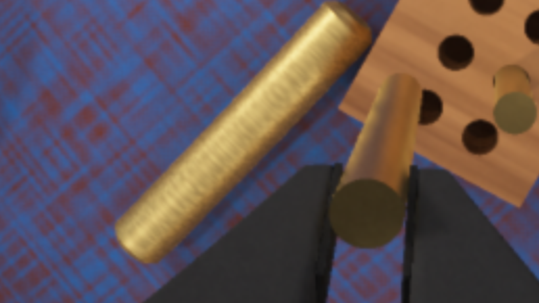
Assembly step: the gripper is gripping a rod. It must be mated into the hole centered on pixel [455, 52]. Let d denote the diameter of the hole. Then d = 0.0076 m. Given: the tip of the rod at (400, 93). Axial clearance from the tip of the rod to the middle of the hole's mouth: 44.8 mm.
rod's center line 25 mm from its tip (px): (392, 122)
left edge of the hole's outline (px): (437, 52)
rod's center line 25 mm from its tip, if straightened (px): (382, 113)
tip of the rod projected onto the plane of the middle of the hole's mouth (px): (422, 69)

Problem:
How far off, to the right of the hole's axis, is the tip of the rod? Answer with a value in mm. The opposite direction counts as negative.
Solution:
-6.9

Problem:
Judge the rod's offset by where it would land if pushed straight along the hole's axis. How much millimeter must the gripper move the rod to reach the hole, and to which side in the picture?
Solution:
6.9 mm to the right

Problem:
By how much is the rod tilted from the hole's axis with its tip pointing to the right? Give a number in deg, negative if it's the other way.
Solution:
-3

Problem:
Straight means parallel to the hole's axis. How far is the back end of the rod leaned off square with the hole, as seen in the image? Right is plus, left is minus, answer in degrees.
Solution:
3°

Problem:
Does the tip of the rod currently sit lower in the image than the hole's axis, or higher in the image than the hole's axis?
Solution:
lower

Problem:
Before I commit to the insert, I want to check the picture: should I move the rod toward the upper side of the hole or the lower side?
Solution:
Move it toward the upper side in the picture.

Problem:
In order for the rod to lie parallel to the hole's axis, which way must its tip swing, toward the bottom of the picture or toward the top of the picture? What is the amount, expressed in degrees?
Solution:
down, 3°
